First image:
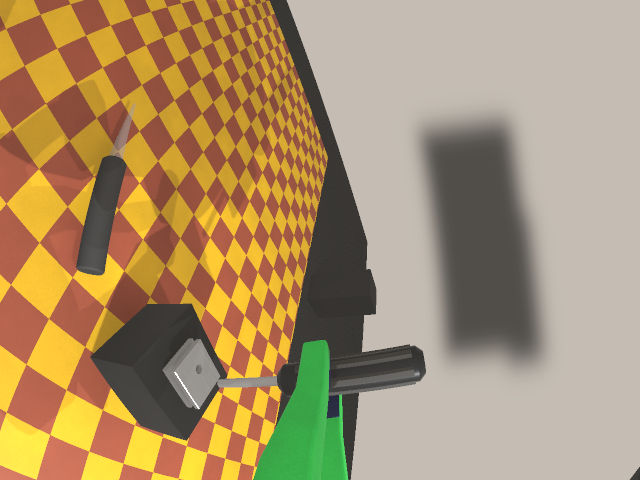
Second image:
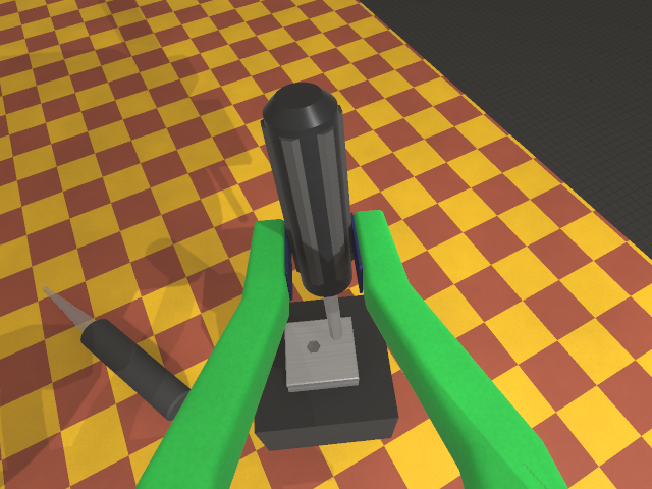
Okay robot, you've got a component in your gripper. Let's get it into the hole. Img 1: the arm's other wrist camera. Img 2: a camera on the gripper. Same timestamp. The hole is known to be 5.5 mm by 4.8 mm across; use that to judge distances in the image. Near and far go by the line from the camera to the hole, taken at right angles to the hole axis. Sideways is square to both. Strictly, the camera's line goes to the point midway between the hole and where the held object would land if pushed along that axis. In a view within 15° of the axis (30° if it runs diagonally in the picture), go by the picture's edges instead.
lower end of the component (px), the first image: (219, 383)
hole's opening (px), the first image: (199, 369)
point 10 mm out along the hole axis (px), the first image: (214, 370)
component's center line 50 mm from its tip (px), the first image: (312, 378)
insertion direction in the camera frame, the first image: [-0.95, 0.12, 0.30]
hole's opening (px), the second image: (313, 346)
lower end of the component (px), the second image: (336, 335)
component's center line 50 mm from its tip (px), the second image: (323, 250)
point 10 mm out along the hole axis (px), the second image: (311, 336)
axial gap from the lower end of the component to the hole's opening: 8.3 mm
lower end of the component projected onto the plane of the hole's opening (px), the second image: (337, 343)
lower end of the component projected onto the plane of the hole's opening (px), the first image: (206, 381)
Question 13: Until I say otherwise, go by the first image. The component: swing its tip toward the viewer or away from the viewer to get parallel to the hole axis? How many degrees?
away, 3°
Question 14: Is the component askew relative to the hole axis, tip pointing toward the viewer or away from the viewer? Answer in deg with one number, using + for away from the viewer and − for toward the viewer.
-3
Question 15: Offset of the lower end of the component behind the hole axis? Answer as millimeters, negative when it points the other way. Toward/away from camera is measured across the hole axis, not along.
7.1
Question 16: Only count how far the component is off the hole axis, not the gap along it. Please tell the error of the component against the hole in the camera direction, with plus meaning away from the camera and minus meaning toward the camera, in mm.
+7.1 mm
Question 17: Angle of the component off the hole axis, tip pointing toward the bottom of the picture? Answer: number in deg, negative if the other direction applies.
7
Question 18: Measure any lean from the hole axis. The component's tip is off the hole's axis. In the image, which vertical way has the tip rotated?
Down
